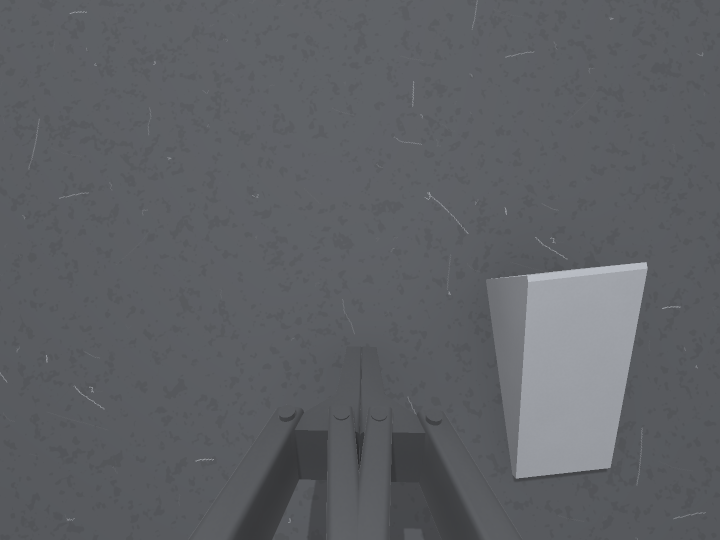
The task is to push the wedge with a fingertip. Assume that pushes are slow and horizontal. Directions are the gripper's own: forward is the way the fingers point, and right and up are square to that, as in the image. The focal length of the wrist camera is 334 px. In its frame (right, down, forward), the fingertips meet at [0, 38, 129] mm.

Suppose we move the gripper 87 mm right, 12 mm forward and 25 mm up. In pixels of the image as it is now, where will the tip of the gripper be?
[585, 298]

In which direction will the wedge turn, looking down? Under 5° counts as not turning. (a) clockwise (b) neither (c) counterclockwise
a
